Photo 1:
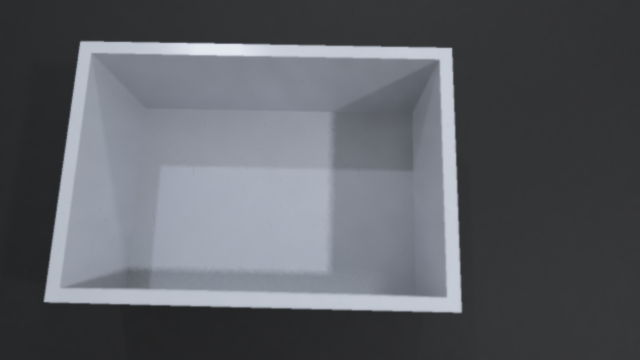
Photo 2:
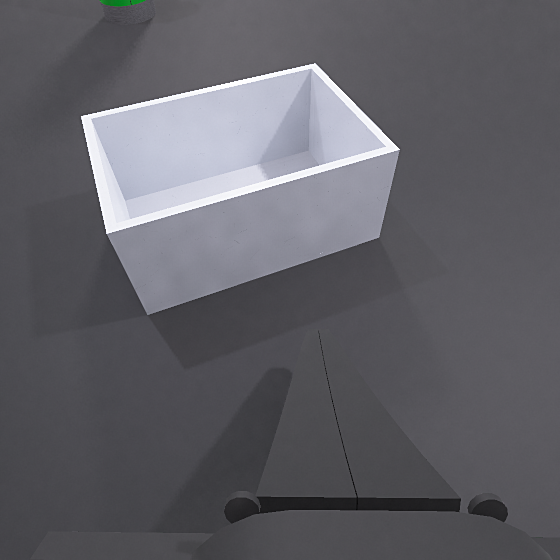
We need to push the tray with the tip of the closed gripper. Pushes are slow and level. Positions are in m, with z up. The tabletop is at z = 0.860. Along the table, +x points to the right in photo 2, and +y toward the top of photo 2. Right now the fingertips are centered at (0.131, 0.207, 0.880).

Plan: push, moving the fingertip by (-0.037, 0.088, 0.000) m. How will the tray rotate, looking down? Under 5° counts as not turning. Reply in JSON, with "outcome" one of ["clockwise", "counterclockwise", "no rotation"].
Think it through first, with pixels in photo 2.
The push goes from (317, 333) to (235, 182).
In photo 2, it goes mostly up.
The center of mass is at (238, 189).
The push's line passes through the center of mass.
Pushing up, through the center of mass, slides it with almost no turn.
Answer: {"outcome": "no rotation"}

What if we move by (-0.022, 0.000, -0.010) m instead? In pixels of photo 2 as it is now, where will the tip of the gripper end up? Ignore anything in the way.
(261, 347)

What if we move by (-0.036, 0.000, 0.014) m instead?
(217, 313)

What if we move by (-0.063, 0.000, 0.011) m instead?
(145, 319)

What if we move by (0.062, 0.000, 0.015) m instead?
(498, 308)

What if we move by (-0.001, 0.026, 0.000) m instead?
(311, 278)

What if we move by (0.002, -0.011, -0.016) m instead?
(321, 377)
